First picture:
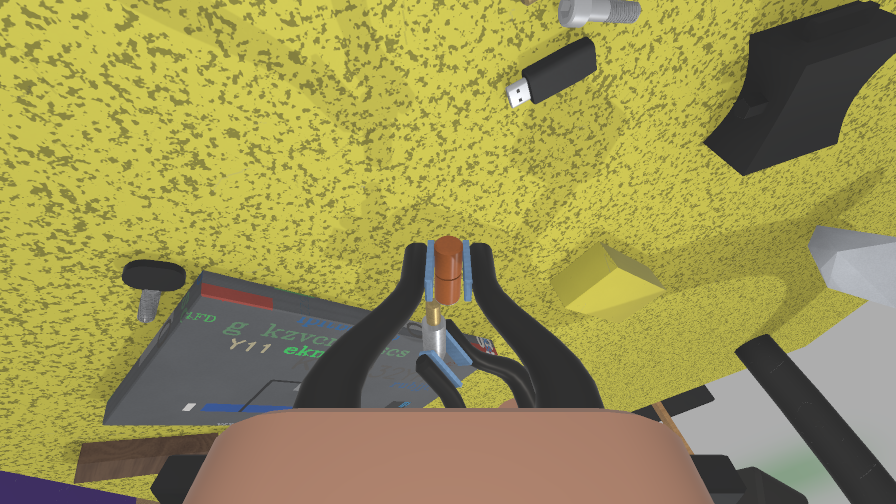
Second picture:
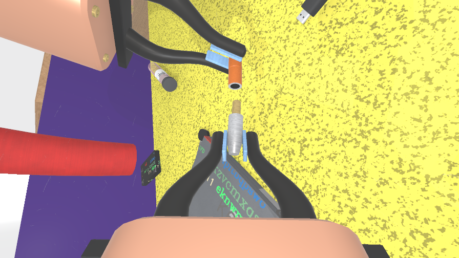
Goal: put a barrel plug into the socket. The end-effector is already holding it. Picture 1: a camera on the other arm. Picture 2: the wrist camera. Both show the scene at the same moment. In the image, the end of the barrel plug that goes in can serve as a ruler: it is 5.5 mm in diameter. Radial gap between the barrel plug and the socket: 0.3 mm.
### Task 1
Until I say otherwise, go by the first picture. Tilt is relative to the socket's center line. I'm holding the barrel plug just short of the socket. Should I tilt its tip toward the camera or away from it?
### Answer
Toward the camera.
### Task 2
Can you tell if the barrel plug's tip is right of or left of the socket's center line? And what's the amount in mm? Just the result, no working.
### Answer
5.0 mm left
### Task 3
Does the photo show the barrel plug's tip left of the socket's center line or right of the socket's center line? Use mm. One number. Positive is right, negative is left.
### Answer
-5.0
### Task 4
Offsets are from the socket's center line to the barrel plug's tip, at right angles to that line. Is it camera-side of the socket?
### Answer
No.
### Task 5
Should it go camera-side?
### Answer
Yes.
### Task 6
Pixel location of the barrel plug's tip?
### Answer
(432, 301)
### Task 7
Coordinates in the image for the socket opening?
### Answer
(447, 295)
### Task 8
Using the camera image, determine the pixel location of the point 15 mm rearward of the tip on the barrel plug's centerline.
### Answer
(433, 328)
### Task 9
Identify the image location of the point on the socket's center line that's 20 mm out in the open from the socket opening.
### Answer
(446, 330)
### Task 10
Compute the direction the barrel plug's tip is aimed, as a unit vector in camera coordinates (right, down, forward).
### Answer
[0.00, -0.77, -0.64]
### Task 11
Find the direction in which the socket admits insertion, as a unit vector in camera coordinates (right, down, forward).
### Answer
[0.02, -0.73, -0.68]
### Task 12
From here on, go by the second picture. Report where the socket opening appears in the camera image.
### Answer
(235, 86)
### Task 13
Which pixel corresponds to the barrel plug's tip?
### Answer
(236, 101)
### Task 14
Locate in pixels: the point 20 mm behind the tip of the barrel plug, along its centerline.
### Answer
(235, 129)
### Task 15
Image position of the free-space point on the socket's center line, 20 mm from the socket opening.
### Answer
(234, 115)
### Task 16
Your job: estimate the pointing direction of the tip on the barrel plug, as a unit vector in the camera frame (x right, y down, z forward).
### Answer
[0.06, -0.93, 0.37]
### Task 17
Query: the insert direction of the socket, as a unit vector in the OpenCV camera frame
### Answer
[0.01, -0.94, 0.33]
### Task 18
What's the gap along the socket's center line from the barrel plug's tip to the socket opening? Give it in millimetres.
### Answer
7.5 mm
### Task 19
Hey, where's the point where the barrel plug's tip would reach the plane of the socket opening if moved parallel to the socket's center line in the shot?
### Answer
(236, 91)
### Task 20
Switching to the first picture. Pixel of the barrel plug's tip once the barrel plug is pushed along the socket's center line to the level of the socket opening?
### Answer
(432, 287)
